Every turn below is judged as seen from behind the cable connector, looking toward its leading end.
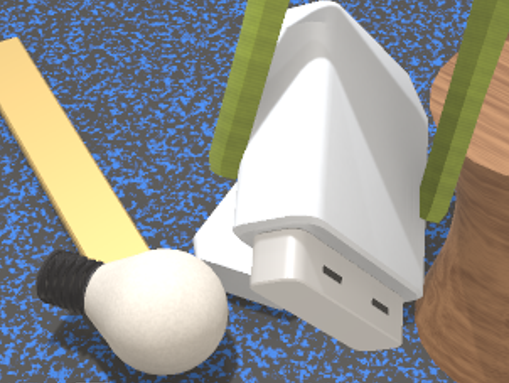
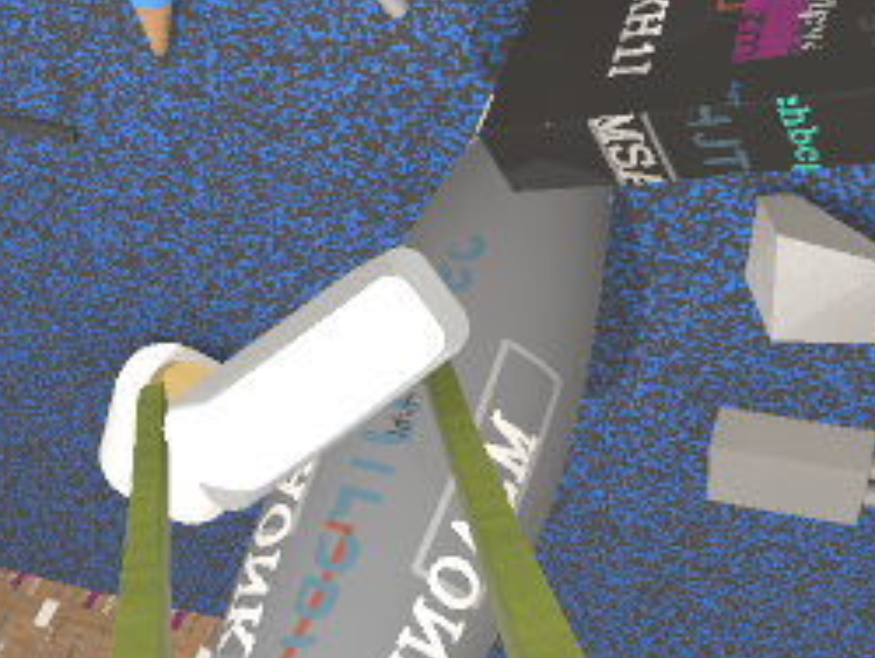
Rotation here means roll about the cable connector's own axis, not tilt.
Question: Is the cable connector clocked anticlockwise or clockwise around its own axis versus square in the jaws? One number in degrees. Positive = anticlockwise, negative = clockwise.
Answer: +28
